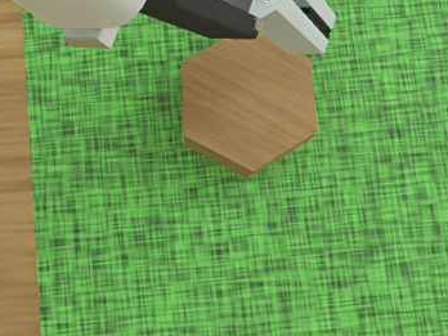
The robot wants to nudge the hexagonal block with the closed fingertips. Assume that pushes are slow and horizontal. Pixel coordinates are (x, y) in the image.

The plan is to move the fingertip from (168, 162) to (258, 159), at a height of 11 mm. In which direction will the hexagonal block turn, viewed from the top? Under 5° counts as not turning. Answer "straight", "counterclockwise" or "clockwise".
counterclockwise
